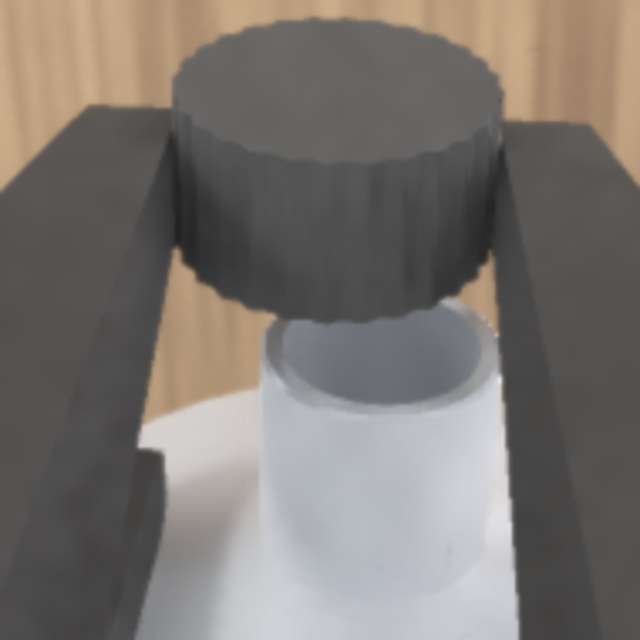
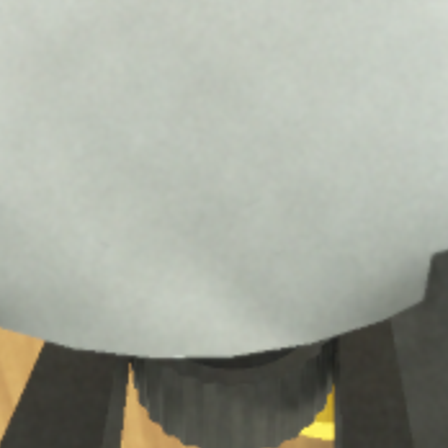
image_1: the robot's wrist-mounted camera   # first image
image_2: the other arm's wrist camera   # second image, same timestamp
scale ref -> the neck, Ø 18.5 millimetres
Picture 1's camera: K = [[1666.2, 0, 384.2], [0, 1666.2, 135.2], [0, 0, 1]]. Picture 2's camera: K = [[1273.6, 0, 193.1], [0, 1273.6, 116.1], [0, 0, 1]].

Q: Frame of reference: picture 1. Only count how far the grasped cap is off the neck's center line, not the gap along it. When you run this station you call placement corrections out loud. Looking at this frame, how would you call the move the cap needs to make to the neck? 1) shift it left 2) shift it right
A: 2

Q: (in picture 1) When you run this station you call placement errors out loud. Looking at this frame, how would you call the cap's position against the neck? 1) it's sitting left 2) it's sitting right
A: 1

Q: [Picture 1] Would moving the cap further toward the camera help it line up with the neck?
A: Yes
